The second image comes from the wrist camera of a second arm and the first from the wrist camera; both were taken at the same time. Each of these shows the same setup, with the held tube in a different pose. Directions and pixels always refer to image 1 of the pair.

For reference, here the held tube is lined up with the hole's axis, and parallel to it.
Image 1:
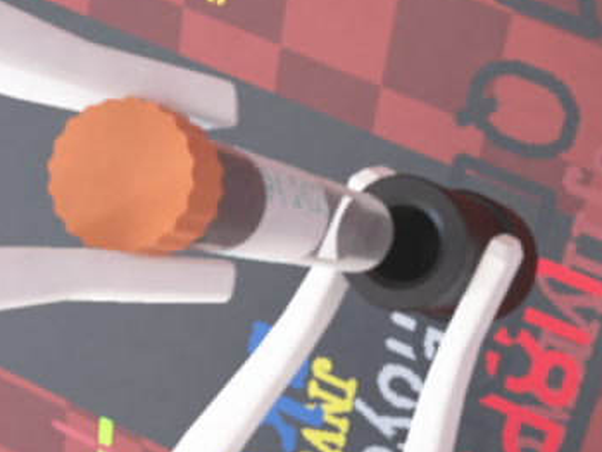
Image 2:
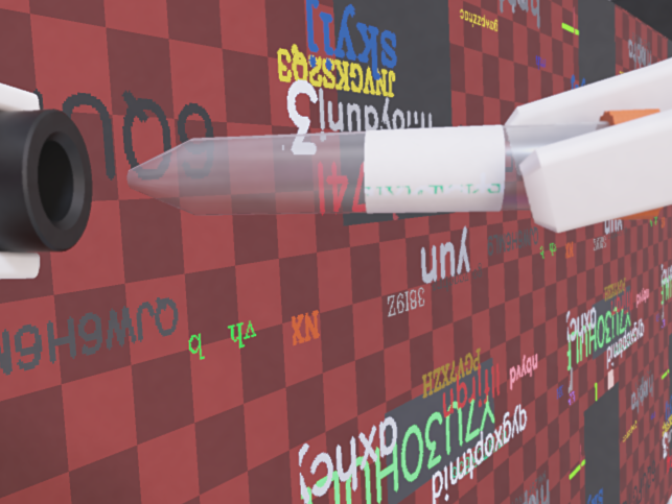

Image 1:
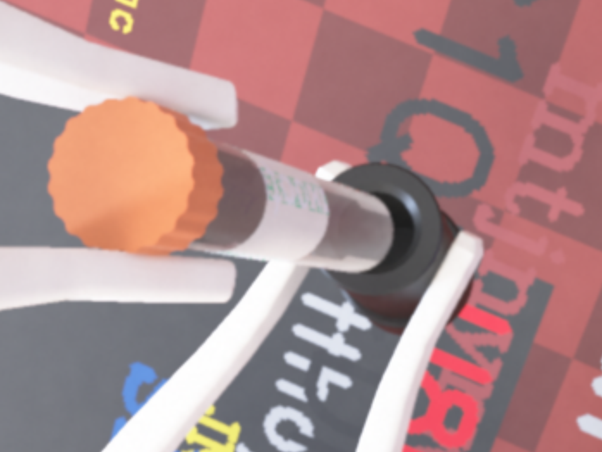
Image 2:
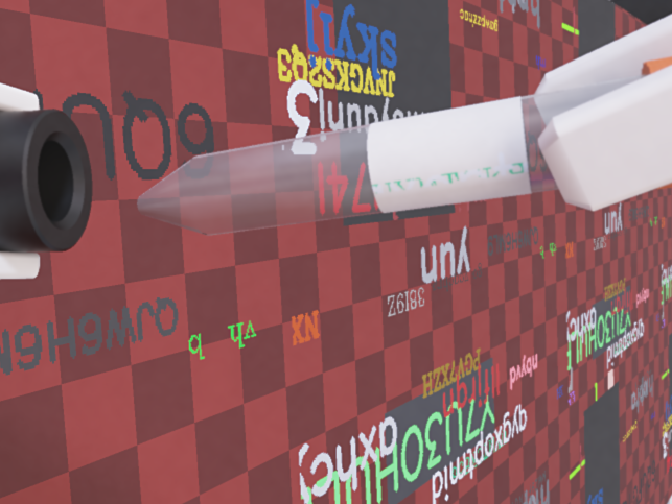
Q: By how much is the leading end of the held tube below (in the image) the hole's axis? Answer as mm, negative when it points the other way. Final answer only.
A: 3.8

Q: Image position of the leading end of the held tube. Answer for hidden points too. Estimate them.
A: (377, 237)

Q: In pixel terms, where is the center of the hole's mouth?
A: (375, 227)

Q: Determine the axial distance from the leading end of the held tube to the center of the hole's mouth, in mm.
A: 12.8

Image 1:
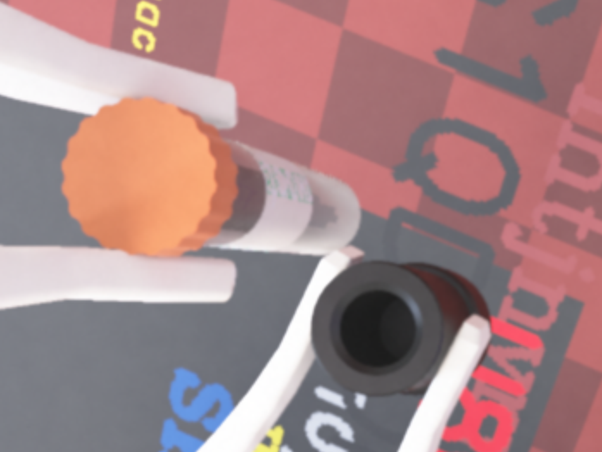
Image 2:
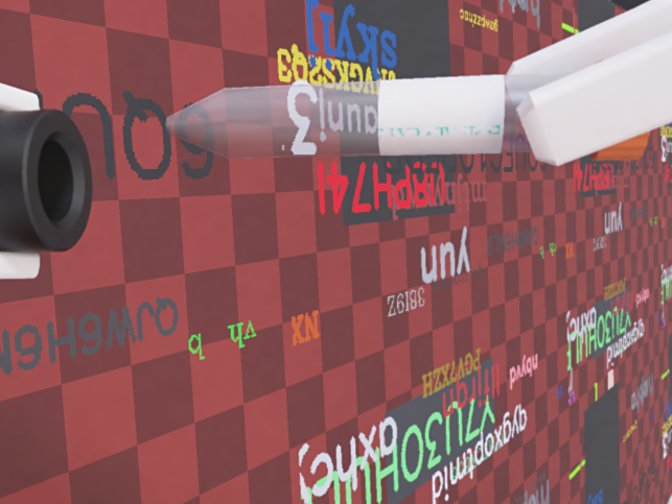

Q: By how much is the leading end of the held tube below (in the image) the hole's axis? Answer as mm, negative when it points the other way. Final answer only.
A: -15.2

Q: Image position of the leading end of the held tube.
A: (338, 218)

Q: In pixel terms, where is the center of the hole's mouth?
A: (376, 328)

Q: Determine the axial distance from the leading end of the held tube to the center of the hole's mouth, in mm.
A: 11.7
